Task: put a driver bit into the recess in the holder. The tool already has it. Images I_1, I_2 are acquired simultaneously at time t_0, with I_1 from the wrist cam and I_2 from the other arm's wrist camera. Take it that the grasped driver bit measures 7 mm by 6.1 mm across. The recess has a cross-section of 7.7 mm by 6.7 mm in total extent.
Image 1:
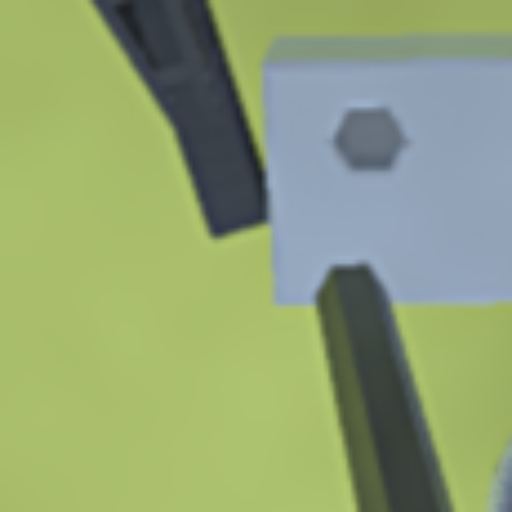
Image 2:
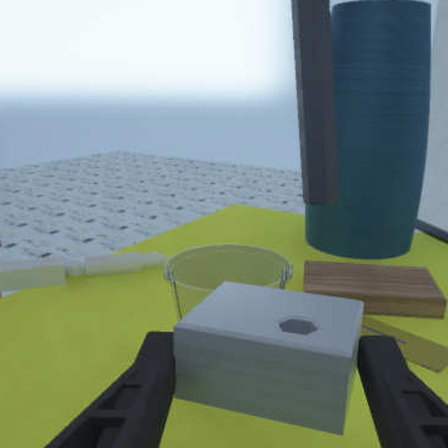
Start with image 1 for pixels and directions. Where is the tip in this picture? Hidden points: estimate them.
[350, 293]
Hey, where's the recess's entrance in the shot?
[369, 140]
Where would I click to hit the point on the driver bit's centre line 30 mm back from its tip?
[387, 437]
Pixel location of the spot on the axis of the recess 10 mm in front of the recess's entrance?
[364, 163]
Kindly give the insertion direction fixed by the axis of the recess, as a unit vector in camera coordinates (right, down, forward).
[0.01, -0.37, 0.93]
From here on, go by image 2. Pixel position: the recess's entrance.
[298, 324]
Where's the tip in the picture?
[321, 203]
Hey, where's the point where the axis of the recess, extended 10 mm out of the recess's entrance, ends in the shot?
[301, 274]
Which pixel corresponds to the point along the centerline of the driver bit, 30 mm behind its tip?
[312, 38]
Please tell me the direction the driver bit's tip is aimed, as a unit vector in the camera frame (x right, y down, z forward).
[0.08, 0.98, 0.17]
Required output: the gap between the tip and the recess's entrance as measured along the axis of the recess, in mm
21.6 mm
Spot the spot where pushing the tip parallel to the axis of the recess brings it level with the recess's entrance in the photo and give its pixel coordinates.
[313, 307]
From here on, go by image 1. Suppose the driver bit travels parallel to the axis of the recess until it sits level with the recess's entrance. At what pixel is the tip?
[361, 230]
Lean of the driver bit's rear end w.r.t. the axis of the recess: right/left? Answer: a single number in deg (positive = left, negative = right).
-8
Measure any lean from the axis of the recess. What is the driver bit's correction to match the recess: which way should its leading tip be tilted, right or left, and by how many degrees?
Right, 8 degrees
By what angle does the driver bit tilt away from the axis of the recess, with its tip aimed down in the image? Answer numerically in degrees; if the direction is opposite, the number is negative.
-5
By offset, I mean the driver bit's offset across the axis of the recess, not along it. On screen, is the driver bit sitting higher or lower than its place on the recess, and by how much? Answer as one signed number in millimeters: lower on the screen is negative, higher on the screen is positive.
-9.5 mm
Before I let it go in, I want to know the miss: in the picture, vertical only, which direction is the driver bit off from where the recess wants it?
Down
